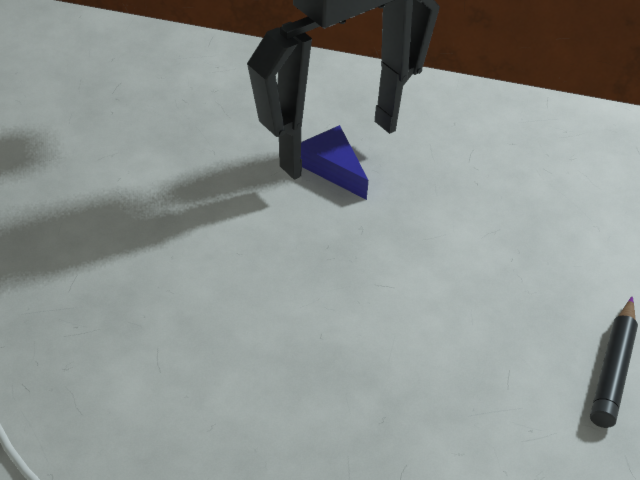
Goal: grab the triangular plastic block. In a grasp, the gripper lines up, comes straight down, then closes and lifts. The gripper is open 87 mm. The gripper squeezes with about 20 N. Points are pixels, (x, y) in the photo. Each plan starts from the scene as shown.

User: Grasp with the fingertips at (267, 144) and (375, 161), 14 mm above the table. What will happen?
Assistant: It's held firmly, and lifts cleanly.

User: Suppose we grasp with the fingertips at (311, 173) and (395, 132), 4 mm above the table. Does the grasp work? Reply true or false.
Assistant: true

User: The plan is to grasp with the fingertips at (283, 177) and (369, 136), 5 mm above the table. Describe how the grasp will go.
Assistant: It's held firmly, and lifts cleanly.
